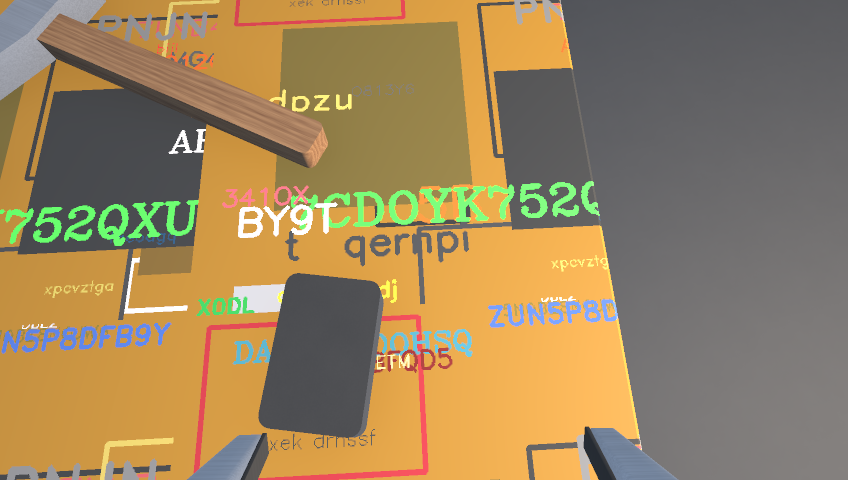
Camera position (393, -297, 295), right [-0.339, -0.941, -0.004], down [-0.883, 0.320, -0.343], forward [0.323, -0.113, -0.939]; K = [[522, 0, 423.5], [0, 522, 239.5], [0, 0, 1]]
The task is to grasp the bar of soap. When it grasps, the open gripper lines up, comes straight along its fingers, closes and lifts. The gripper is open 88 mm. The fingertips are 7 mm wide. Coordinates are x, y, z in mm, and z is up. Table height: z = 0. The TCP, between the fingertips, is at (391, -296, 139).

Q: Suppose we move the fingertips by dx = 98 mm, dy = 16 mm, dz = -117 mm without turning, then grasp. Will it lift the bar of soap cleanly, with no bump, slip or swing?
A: No

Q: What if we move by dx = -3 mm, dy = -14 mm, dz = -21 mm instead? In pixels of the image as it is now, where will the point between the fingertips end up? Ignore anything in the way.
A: (470, 432)
